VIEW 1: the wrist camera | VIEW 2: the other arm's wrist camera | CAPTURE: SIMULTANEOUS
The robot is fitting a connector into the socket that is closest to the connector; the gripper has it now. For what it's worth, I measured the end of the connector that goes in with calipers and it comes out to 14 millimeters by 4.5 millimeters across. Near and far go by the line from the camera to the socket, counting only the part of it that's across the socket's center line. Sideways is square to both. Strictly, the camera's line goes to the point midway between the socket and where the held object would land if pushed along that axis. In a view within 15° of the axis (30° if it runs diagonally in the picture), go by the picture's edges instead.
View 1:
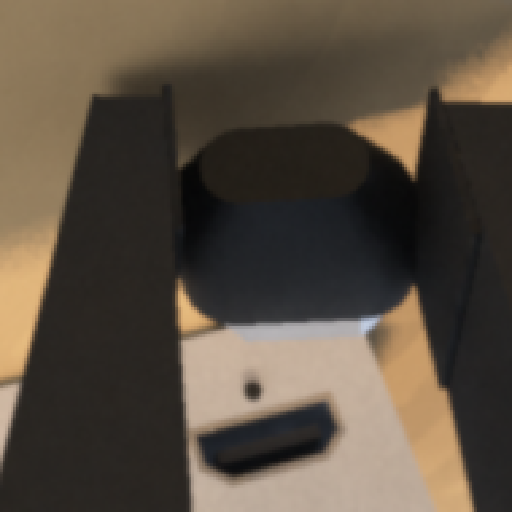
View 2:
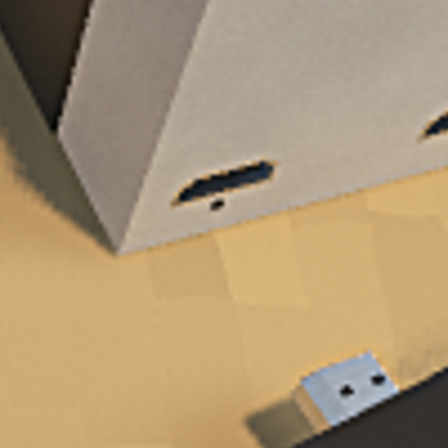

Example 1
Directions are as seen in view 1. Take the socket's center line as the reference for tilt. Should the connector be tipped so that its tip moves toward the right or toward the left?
Its tip should move toward the left.

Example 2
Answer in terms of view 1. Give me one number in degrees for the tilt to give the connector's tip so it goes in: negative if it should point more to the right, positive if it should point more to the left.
+10°

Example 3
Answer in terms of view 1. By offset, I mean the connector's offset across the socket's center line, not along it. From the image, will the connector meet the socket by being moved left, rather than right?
No

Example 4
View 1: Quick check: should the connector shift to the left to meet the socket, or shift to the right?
It should shift to the right.

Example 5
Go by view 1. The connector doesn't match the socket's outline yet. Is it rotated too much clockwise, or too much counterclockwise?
It's rotated too much clockwise.

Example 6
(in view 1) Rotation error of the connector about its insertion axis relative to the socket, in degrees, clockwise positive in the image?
+16

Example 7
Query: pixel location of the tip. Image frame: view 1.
(302, 315)

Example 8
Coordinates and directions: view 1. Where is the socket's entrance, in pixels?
(270, 441)

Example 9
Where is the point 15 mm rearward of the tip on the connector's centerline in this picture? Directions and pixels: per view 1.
(293, 236)

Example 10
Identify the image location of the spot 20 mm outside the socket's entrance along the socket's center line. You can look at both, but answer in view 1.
(293, 370)

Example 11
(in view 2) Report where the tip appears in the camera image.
(334, 368)

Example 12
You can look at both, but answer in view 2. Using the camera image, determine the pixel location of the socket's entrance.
(226, 181)

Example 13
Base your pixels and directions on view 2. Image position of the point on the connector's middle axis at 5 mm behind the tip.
(355, 398)

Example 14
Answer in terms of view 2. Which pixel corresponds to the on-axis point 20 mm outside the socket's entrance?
(288, 293)

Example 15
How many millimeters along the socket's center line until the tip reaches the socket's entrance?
32.5 mm

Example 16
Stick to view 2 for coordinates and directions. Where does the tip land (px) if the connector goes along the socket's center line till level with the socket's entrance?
(230, 181)

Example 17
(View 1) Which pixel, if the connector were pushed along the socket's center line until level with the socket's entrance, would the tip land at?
(262, 439)
